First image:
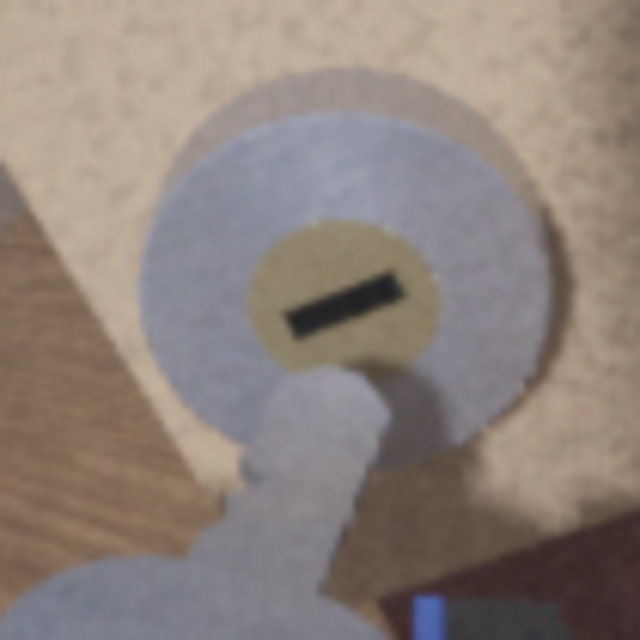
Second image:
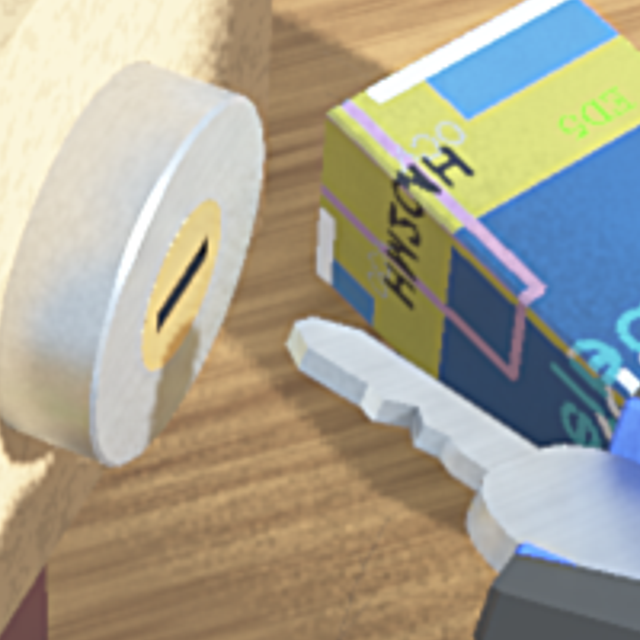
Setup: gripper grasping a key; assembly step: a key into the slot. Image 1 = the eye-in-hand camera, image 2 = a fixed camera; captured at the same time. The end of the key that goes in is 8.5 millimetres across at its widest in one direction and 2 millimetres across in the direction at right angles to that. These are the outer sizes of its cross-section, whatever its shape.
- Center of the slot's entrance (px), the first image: (343, 305)
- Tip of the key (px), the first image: (340, 380)
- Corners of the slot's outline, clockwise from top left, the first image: (280, 313), (392, 268), (407, 298), (296, 341)
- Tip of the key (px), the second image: (299, 330)
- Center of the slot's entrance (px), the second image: (181, 285)
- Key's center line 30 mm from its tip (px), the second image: (597, 529)
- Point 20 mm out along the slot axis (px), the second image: (408, 371)
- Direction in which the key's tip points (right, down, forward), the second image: [-0.75, -0.56, 0.35]
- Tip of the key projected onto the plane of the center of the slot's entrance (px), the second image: (182, 285)
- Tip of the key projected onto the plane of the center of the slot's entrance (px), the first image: (346, 307)

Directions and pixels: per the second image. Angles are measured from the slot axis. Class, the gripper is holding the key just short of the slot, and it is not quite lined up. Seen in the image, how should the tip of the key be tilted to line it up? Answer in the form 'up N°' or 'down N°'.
down 12°

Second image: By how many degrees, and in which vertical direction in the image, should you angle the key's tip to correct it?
12° down

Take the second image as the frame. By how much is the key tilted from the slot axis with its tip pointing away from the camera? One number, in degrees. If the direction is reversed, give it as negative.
9

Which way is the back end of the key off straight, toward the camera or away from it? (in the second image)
Toward the camera, by 9°.

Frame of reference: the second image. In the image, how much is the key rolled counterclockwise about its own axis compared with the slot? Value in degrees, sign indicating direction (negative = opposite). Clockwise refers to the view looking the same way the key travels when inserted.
-31
